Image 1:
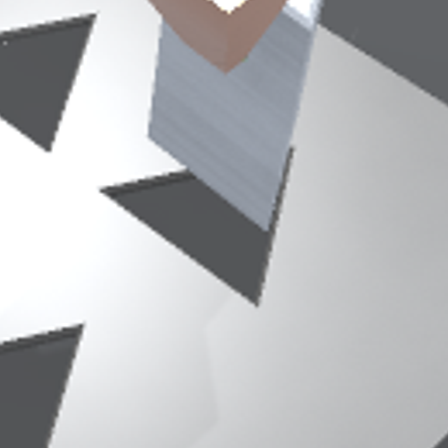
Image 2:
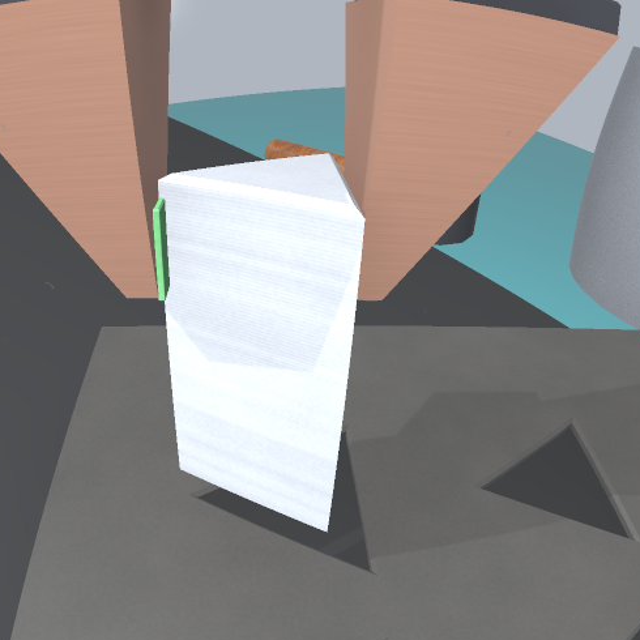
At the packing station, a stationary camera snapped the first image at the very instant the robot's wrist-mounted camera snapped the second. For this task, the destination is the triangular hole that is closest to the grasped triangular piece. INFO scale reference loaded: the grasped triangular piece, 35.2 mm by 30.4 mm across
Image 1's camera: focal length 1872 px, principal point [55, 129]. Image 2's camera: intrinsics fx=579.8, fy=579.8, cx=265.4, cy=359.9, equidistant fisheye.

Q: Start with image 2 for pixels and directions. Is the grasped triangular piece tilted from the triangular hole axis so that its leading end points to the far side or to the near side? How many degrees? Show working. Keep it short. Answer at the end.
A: If it were straight, the grasped triangular piece would be seen about 42° from end-on
It's seen about 45° from end-on
Its upper end leans 45 - 42 = 3° to the far side, so its leading end points to the near side
=> near side, 3 deg
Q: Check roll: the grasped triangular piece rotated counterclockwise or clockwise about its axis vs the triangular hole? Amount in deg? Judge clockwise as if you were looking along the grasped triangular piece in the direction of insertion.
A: clockwise, 1 deg
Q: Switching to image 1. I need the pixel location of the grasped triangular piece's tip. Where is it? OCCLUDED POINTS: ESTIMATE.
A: [237, 162]
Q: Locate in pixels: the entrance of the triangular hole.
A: [216, 212]
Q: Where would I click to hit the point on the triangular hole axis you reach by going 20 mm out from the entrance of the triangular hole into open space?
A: [222, 152]
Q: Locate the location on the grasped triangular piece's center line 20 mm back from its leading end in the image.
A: [248, 103]
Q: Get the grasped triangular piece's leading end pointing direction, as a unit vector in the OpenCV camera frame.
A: [-0.04, 0.63, 0.77]
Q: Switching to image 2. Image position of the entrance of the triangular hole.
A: [305, 493]
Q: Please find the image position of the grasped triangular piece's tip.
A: [273, 474]
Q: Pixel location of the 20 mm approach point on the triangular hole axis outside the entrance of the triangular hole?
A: [312, 431]
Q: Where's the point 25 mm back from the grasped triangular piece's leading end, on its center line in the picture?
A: [276, 381]
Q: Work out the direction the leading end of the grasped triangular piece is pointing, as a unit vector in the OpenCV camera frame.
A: [-0.02, 0.83, 0.55]
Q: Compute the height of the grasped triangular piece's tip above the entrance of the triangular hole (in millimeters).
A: 8.8 mm
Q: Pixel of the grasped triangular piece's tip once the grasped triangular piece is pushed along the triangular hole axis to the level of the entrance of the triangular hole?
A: [272, 499]
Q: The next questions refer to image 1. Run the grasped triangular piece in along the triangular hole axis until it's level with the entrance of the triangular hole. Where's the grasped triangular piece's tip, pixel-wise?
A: [234, 188]
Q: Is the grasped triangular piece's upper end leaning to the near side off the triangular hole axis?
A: yes
